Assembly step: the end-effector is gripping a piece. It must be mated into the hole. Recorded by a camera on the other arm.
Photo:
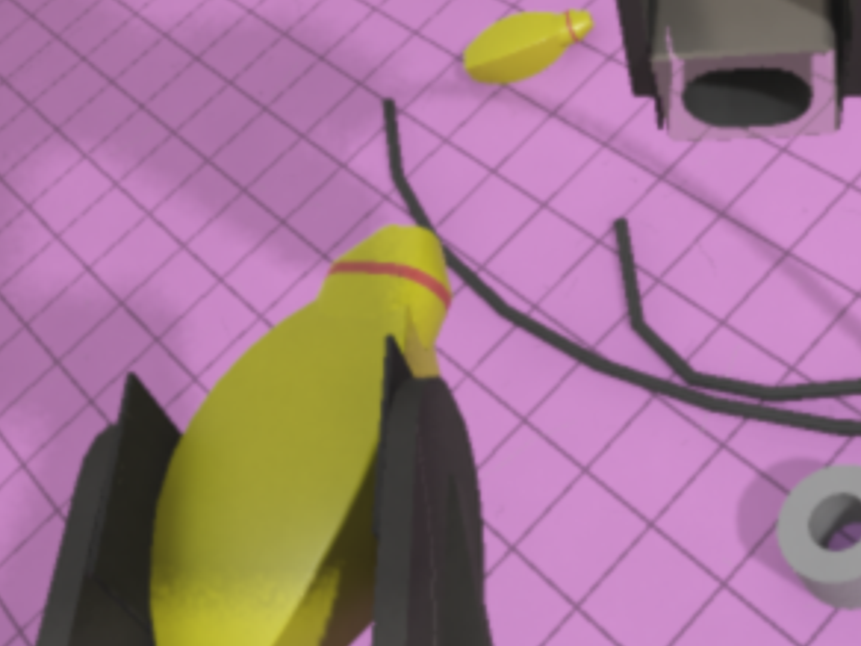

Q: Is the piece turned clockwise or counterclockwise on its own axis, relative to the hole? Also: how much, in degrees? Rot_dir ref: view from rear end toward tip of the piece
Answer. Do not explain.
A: 6° counterclockwise
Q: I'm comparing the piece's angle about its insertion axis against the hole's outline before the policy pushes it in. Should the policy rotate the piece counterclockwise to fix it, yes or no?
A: No.
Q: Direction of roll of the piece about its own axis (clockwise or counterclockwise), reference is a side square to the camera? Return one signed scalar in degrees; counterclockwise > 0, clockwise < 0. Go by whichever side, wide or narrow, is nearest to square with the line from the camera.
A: 35
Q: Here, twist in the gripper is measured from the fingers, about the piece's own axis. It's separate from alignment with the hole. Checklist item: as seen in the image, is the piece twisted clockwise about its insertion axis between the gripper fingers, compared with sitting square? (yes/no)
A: No
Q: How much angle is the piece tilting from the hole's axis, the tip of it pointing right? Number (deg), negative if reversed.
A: 11
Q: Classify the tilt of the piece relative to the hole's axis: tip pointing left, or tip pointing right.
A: Right
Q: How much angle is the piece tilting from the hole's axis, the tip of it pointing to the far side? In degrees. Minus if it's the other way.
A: 1
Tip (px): (410, 238)
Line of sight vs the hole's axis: 51°
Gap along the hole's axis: 1.77 cm
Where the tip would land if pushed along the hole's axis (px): (435, 88)
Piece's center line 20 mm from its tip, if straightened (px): (377, 435)
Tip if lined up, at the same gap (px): (744, 248)
